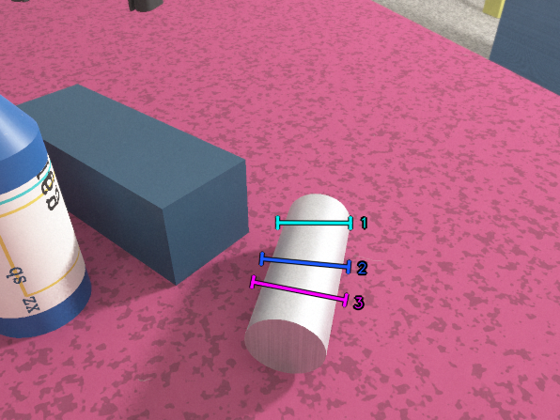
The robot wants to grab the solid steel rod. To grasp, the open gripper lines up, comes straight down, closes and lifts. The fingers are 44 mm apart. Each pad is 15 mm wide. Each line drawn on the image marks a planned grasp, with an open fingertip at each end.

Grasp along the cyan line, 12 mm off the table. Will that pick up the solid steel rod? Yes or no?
No
